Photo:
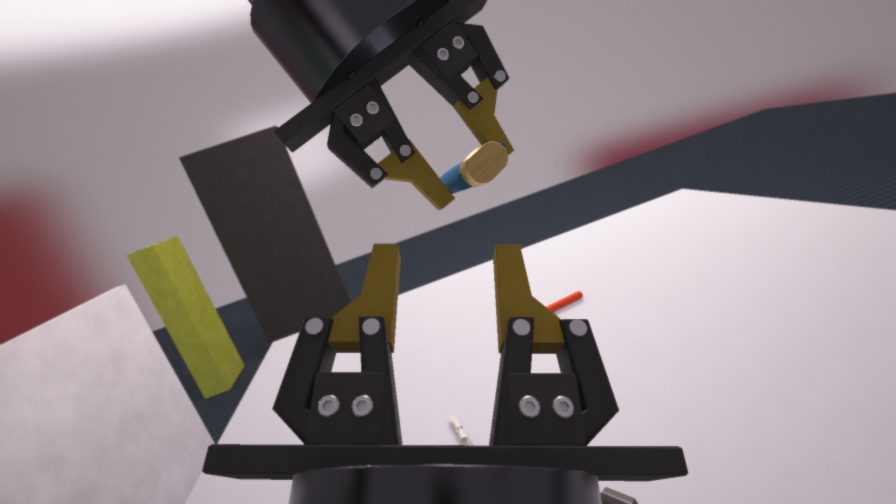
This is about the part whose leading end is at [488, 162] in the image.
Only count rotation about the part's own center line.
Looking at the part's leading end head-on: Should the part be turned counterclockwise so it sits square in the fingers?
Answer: no

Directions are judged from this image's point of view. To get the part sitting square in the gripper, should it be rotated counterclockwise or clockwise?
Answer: clockwise

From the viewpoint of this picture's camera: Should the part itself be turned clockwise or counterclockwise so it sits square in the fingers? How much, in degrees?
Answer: clockwise, 5°

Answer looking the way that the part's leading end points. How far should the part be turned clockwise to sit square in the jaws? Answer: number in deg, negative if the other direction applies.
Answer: -5
